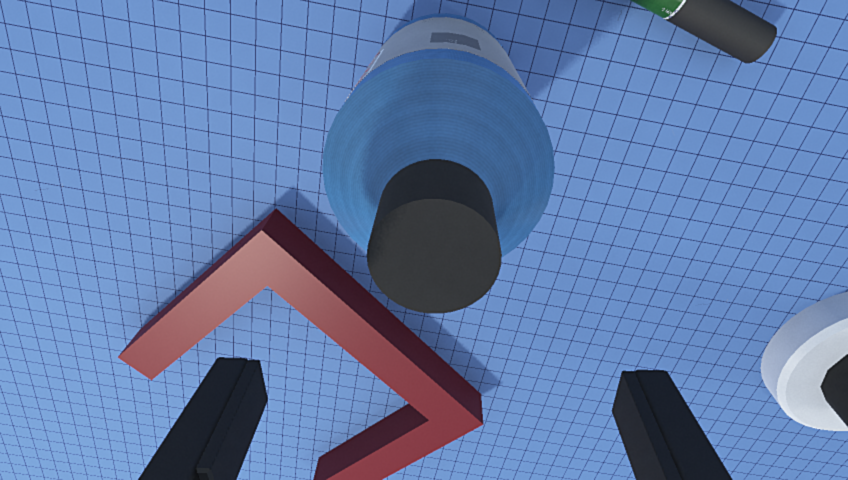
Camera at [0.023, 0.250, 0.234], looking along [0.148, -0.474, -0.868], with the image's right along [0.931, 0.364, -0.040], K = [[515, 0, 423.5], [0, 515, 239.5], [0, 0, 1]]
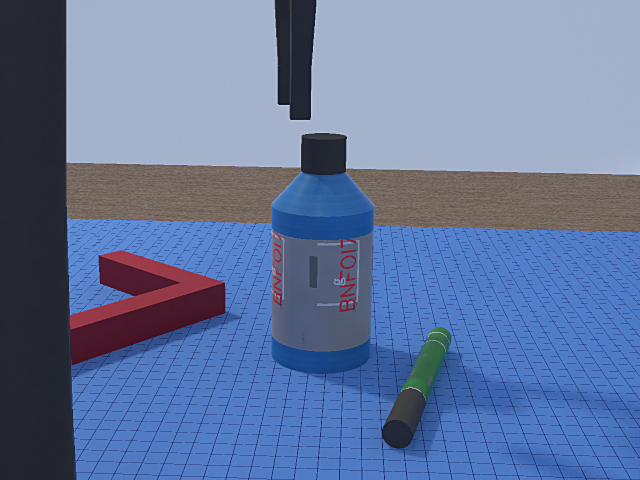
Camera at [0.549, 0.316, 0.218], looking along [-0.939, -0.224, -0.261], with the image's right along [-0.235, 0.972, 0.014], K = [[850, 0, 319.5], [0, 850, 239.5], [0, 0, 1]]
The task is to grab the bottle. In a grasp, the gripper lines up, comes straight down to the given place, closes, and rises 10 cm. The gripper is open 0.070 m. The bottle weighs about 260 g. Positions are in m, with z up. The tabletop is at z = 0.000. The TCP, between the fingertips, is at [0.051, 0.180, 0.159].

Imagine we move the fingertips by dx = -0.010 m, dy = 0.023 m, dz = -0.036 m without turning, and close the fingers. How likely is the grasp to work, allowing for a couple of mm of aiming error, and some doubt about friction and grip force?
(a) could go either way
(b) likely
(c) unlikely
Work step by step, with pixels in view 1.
Open fingertips: [292, 191] and [588, 196]
Their height above the table: 0.123 m
Way in: clear.
The fingers overlap it by 0.021 m from their tips.
Width at the pads: 0.027 m
Once gripped, the pads press on it head-on.
Weight: about 260 g
Center of mass: [439, 132], 0.005 m horizontally from the middle of where it's gripped
The pads can hold that.
Answer: b
